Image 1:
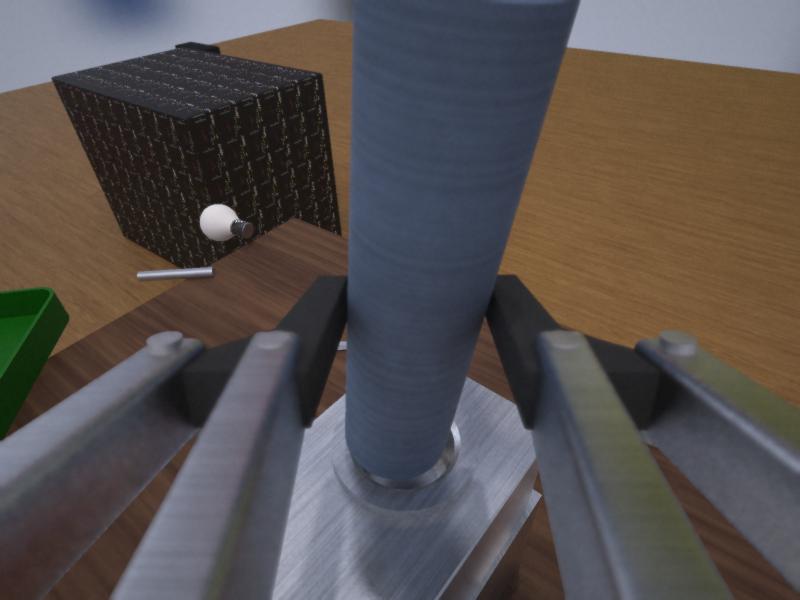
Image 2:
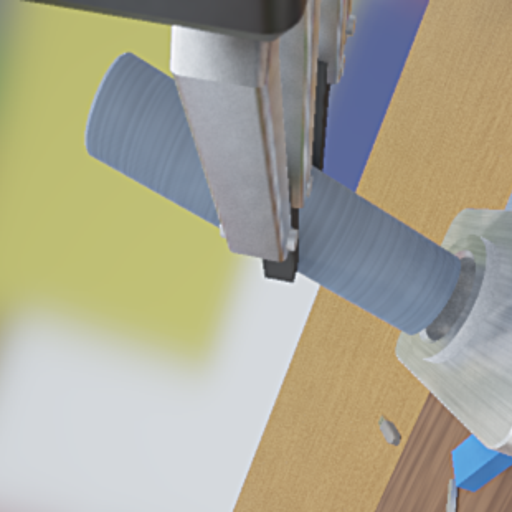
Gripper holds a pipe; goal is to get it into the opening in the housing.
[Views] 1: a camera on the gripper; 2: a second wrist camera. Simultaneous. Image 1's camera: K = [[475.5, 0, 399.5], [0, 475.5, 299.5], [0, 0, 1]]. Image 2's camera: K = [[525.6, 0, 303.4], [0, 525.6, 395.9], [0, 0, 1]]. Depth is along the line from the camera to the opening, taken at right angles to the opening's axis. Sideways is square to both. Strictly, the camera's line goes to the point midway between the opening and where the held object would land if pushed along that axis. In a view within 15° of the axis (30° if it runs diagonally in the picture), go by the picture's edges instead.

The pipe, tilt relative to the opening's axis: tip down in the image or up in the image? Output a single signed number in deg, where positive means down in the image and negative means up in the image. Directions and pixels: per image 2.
8
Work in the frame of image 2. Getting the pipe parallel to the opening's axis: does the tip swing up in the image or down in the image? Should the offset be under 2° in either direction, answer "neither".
up
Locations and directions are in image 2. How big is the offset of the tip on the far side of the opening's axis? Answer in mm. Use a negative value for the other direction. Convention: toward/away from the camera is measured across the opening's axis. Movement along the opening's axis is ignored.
-2
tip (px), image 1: x=396, y=430
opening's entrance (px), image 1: x=404, y=439
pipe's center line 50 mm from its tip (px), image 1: x=416, y=302
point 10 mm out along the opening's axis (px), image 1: x=404, y=418
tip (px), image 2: x=430, y=295
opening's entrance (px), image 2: x=444, y=297
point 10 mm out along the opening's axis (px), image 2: x=418, y=286
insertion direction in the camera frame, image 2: [0.92, 0.31, 0.24]
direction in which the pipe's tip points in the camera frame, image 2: [0.87, 0.43, 0.25]
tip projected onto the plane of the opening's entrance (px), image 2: x=446, y=301
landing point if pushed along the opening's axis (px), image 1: x=396, y=442
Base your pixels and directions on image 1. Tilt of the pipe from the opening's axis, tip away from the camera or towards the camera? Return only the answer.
away
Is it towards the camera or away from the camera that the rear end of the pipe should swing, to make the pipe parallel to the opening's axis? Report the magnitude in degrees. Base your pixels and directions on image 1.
away, 4°
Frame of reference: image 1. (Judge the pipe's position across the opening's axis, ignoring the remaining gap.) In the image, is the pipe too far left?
Yes
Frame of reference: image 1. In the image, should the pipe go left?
No
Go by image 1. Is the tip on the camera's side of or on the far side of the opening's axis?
camera's side
